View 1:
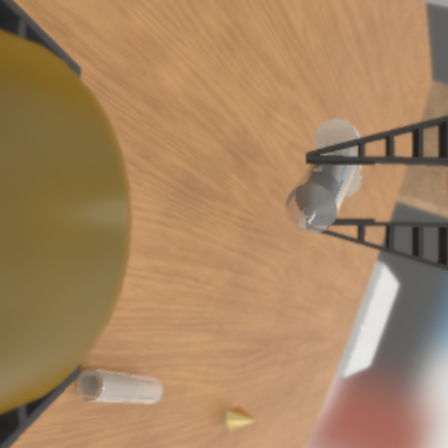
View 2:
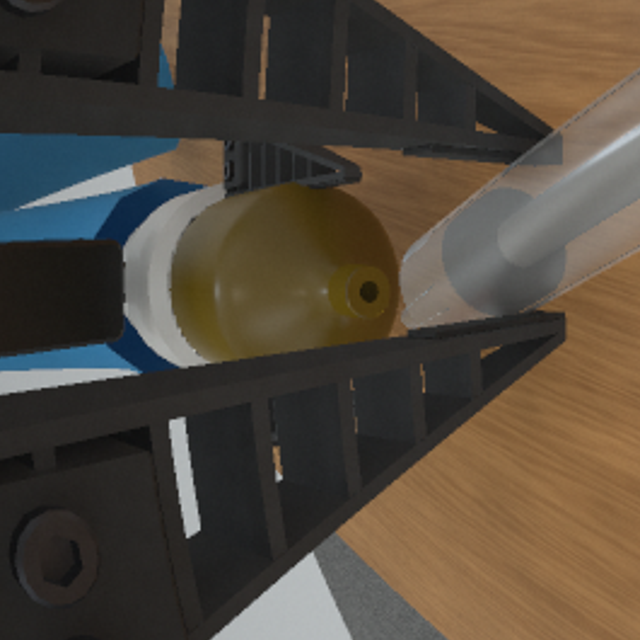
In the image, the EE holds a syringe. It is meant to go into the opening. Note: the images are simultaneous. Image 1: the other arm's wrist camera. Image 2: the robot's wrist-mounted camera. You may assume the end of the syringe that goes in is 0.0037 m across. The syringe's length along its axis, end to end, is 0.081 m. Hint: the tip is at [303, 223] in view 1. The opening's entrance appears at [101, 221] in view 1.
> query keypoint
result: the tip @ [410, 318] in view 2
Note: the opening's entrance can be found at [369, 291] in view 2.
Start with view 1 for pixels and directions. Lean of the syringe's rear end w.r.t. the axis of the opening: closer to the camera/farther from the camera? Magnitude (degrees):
farther, 1 degree

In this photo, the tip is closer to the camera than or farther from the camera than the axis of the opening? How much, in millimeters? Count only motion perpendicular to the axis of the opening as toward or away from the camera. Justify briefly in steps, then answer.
View 1: tip at [303, 223], opening at [101, 221]
View 2: tip at [410, 318], opening at [369, 291]
Let g be the gap along the axis, d the offset away from view 1's camera, and s the offset downward in view 1
s ≈ 0.5 mm
In view 1 it looks 51.9 mm out along the axis: 0.55 g - 0.84 d = 51.9
In view 2 it looks 5.8 mm out along the axis: 0.45 g + 0.89 d + 0.1 s = 5.8
Solving: g = 58.8 mm, d = -23.3 mm
So: closer, 23.3 mm

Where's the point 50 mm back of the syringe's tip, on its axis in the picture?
[331, 170]

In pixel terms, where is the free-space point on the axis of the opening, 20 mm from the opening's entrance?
[153, 221]

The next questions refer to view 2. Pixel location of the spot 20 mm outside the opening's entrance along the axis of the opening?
[416, 294]

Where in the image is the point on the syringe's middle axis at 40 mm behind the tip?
[594, 191]

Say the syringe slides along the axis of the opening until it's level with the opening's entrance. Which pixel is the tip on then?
[265, 302]

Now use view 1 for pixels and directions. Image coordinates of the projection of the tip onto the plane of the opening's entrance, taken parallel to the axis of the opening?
[221, 223]
